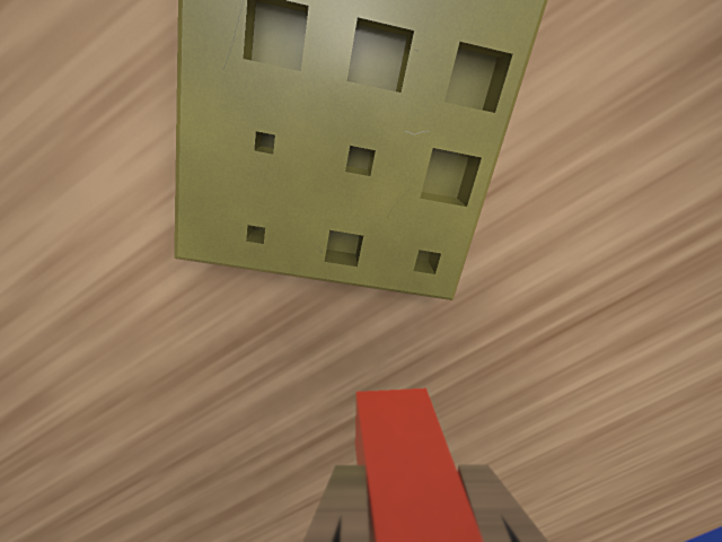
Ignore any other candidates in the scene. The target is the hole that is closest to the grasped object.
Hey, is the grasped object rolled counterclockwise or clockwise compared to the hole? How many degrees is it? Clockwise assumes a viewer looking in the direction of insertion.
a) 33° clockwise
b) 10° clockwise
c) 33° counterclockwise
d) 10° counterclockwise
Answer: d
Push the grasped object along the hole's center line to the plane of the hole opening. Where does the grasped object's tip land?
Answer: [361, 247]
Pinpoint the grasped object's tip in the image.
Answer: [389, 417]
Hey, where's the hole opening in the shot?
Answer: [343, 248]
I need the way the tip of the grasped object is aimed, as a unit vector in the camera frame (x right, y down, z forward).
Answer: [-0.10, -0.41, 0.91]
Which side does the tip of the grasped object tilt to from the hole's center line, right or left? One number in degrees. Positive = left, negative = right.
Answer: 3
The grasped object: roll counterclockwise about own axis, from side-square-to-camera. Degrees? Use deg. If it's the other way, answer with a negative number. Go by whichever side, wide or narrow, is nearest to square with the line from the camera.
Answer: -13
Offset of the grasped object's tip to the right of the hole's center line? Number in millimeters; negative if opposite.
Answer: 6.6
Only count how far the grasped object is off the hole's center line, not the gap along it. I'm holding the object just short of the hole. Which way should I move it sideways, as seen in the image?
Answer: Left.
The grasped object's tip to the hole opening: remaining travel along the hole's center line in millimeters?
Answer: 86.7 mm
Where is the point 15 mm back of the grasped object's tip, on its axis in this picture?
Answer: [406, 492]
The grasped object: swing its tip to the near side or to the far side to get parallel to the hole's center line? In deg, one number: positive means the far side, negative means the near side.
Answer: 1
